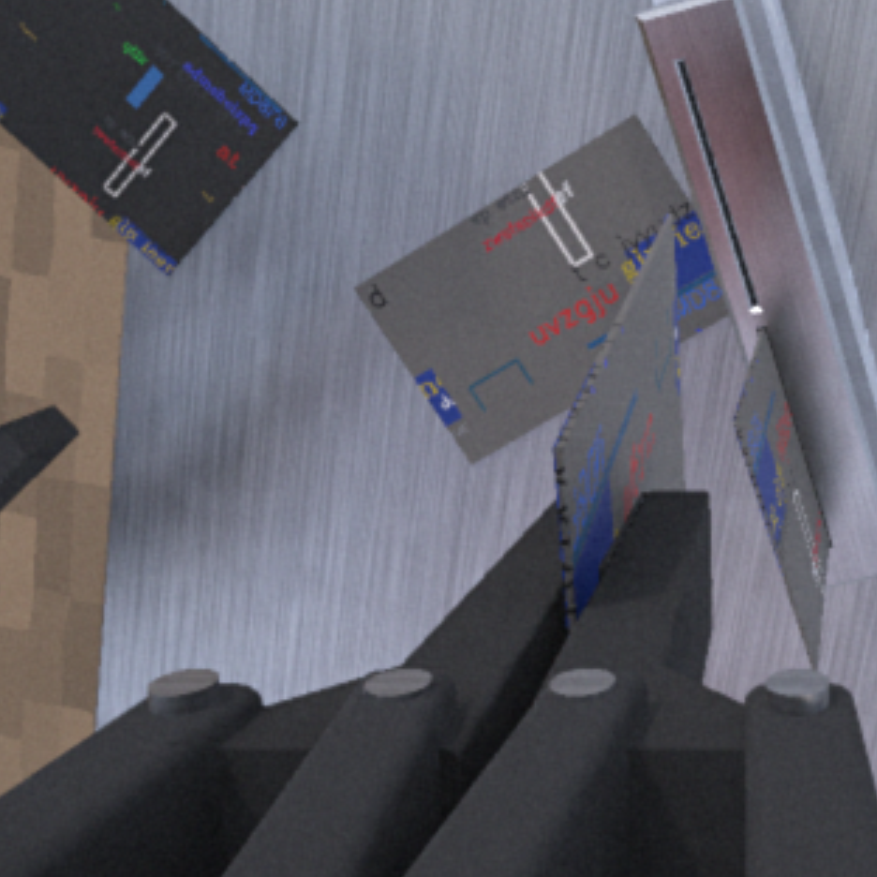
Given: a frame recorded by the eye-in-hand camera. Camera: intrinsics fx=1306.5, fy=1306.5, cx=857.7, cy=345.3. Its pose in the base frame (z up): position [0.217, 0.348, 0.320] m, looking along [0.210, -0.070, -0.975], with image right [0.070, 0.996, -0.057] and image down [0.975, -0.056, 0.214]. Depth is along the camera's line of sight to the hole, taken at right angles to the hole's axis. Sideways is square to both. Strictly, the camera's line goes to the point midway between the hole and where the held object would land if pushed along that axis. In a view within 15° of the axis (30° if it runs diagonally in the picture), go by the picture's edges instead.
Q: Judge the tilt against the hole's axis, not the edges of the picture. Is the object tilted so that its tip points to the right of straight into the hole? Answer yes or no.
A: no
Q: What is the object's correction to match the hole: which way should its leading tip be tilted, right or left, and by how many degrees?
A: Right, 2.4 degrees
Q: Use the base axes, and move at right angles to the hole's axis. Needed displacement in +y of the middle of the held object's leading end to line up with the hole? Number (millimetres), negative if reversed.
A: -2.9
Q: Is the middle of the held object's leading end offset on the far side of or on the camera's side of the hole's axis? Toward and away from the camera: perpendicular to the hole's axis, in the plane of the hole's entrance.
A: Far side
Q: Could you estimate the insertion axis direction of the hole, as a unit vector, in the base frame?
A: [-0.12, -0.02, -0.99]
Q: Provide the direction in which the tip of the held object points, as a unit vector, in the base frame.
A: [-0.12, -0.08, -0.99]
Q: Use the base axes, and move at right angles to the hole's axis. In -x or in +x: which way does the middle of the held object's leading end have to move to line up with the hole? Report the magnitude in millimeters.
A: -x, 12.4 mm
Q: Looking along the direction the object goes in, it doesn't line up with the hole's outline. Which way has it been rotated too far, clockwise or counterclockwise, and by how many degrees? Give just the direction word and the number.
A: clockwise 15.0
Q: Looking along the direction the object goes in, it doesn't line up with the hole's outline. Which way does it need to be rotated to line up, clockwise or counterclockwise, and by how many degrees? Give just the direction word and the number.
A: counterclockwise 15.0
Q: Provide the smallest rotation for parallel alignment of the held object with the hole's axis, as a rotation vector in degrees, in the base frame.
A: [3, 0, 0]
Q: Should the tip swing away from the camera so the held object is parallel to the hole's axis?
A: No
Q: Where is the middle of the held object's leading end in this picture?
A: (678, 387)
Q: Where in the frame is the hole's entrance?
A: (718, 189)
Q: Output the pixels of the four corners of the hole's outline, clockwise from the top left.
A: (678, 67), (684, 66), (756, 303), (751, 304)
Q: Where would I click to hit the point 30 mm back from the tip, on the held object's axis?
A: (654, 468)
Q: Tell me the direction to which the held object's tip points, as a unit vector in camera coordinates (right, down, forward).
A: [-0.03, -0.32, 0.95]
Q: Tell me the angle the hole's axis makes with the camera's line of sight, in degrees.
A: 14.5°
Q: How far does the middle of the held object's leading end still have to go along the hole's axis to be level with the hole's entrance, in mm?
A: Unclear from nearly end-on: about 66 to 94 mm. A look from the side would settle it.
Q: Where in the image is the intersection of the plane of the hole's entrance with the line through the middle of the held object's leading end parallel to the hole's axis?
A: (738, 246)
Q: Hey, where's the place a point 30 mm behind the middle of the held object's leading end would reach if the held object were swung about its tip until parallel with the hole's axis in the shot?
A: (642, 470)
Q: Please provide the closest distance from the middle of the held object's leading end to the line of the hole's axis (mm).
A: 12.8 mm
